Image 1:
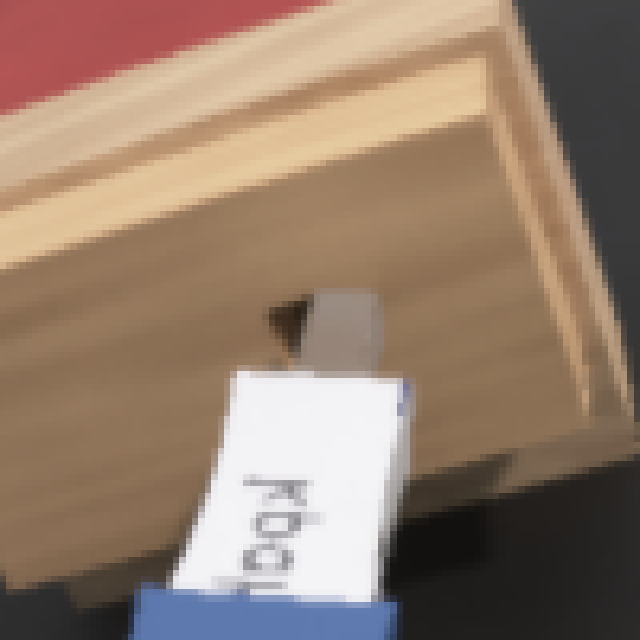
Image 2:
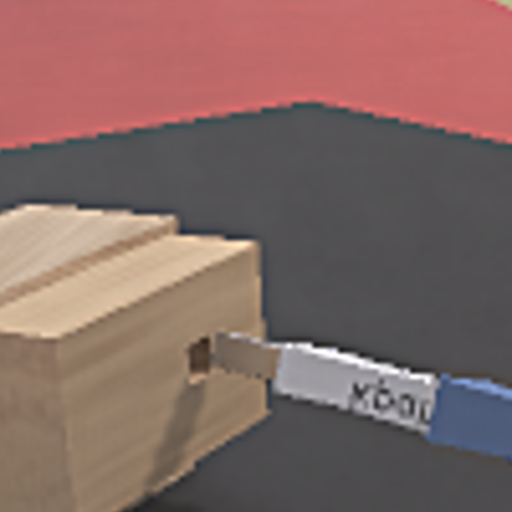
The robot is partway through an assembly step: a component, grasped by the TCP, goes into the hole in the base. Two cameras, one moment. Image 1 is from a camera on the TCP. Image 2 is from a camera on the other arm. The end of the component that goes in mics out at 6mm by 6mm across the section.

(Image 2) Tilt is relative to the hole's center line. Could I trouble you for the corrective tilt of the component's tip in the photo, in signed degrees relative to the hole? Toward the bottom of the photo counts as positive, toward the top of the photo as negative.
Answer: +6°
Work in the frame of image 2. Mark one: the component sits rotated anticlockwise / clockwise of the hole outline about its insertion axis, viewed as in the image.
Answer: clockwise
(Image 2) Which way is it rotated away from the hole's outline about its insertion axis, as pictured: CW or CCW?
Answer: CW
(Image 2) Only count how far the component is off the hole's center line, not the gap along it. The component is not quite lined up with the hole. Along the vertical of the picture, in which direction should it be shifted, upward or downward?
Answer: Downward
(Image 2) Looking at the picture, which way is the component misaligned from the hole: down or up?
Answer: Up
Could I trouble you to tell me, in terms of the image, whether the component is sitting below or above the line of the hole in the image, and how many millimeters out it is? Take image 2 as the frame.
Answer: Above, 2.3 mm
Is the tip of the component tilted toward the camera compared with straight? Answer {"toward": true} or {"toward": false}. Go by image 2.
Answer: {"toward": false}
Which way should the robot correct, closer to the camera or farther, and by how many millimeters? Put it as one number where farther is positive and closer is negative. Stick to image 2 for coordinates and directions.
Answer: -3.3 mm
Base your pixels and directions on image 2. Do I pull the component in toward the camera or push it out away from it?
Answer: Pull it in toward the camera, 3.3 mm.
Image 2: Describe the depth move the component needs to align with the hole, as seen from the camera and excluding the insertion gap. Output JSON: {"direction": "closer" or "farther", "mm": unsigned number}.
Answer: {"direction": "closer", "mm": 3.3}
